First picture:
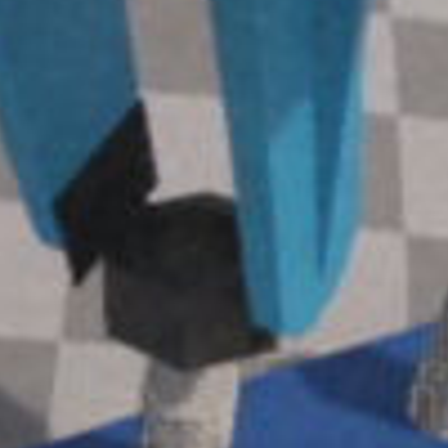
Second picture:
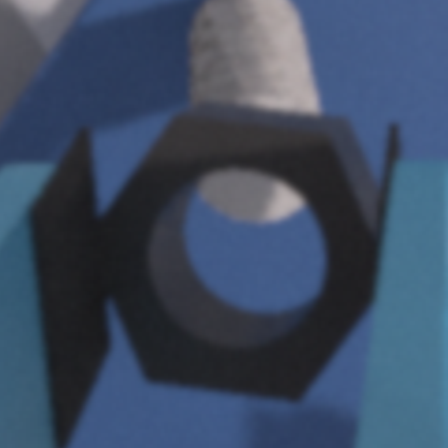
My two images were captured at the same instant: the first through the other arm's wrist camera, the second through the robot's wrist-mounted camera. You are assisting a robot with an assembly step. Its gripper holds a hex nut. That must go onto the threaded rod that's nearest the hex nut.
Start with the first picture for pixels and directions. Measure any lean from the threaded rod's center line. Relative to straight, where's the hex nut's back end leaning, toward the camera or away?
It's leaning away from the camera.
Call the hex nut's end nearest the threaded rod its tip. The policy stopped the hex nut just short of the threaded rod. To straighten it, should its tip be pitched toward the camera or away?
Its tip should be pitched away from the camera.
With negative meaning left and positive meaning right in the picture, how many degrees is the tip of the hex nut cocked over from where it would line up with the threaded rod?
5°
